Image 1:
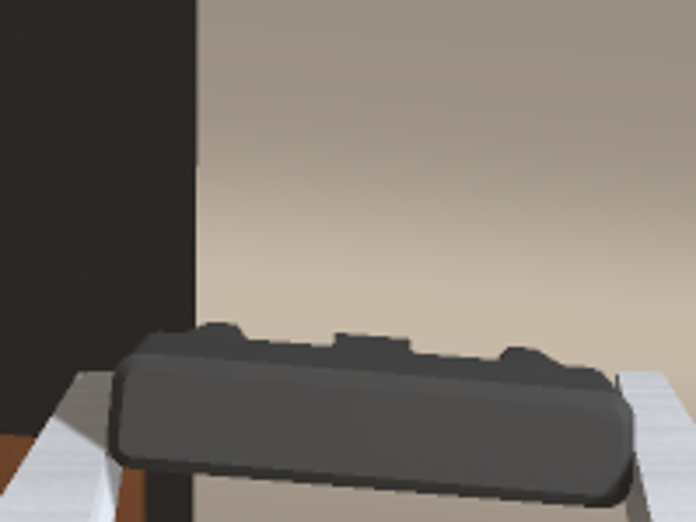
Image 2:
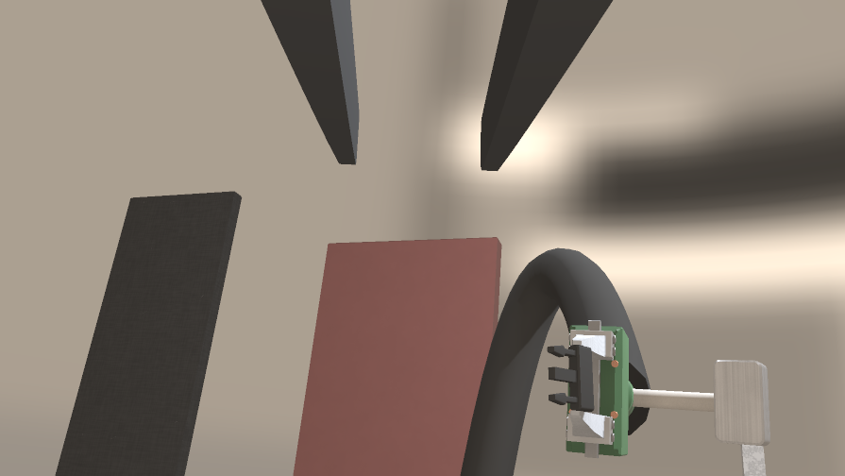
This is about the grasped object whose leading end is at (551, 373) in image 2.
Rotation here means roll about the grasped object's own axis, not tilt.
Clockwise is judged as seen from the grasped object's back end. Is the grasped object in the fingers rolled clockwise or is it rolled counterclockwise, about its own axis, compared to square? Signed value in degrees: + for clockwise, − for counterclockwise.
+5
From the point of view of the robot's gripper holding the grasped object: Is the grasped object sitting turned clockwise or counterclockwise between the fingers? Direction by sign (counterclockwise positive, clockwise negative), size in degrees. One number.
-5
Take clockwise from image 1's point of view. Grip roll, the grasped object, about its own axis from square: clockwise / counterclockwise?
clockwise
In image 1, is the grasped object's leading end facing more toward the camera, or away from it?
away
